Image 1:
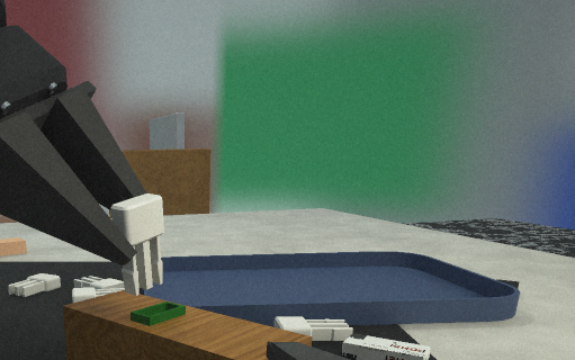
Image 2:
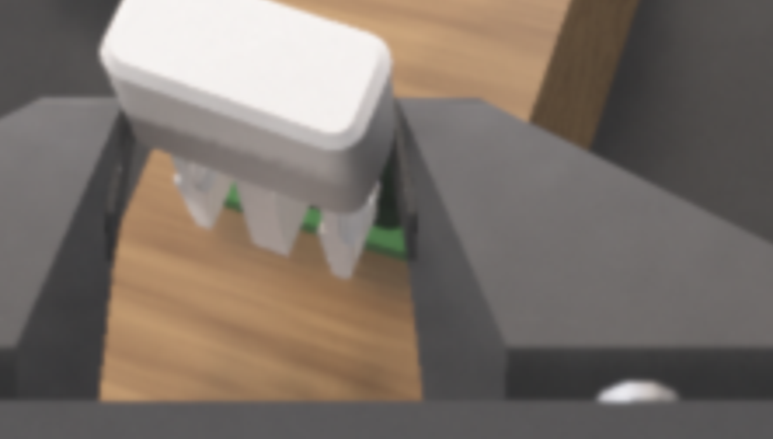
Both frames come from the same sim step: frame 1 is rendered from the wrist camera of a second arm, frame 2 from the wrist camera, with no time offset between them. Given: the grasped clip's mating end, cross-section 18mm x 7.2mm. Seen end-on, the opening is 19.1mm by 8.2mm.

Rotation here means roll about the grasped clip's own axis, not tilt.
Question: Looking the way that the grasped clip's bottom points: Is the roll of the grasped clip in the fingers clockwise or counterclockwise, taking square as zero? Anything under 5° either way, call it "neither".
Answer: clockwise
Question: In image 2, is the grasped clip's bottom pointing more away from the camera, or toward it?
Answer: away
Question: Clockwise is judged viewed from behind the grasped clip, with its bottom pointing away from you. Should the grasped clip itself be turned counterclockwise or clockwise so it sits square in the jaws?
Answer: counterclockwise
